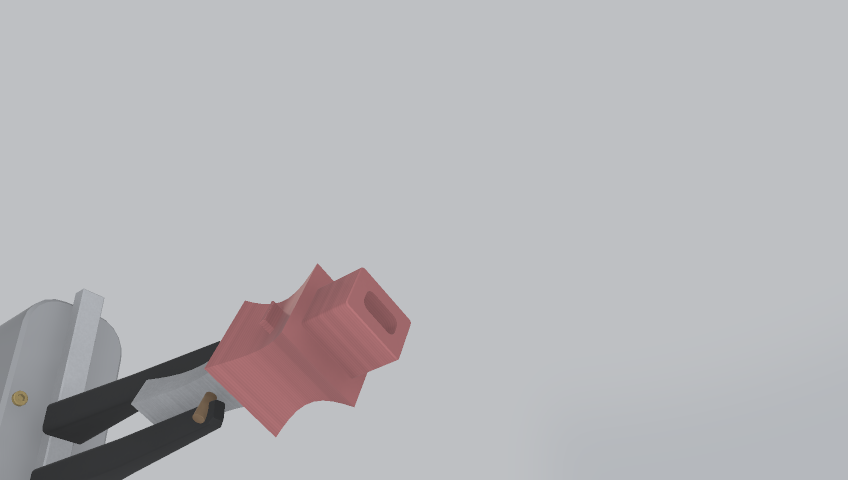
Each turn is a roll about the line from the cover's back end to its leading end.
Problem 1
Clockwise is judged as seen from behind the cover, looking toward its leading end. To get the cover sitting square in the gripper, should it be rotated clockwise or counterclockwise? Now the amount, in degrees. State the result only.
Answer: Clockwise, 23°
